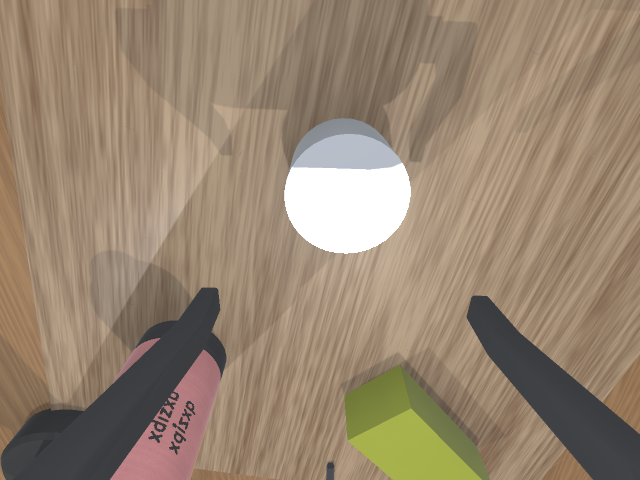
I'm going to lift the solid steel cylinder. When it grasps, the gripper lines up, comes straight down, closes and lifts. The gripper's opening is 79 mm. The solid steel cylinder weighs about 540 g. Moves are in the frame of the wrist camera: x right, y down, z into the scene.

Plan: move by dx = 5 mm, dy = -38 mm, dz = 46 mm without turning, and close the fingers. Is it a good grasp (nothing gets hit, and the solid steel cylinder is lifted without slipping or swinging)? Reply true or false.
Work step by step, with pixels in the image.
Open fingertips: [258, 196] and [438, 202]
Their height above the table: 20 mm
Way in: clear.
The fingers overlap it by 18 mm from their tips.
Width at the pads: 47 mm
Once gripped, the pads press on it about 10° from head-on.
Weight: about 540 g
Center of mass: [344, 183], 7 mm horizontally from the middle of where it's gripped
The pads can hold that.
Answer: true
